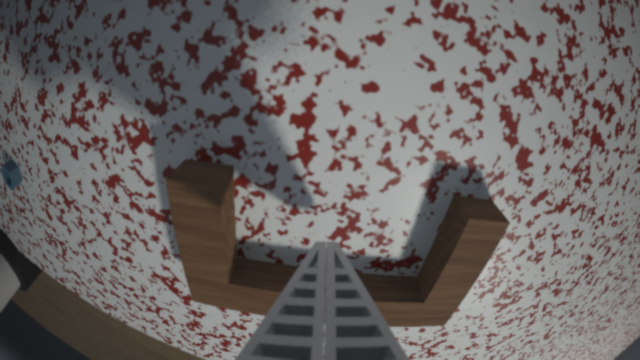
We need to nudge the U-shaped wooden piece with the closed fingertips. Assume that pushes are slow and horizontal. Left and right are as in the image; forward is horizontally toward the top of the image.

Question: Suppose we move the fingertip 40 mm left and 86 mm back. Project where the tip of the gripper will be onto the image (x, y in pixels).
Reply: [261, 339]

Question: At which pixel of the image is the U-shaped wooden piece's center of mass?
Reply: [331, 277]

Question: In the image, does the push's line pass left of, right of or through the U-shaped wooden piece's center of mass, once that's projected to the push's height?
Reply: Left of it

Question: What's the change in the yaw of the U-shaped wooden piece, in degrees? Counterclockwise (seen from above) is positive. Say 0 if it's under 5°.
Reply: 21

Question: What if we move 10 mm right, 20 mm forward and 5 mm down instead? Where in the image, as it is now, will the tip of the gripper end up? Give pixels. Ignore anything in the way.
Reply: [352, 200]

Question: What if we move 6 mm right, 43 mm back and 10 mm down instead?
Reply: [337, 291]
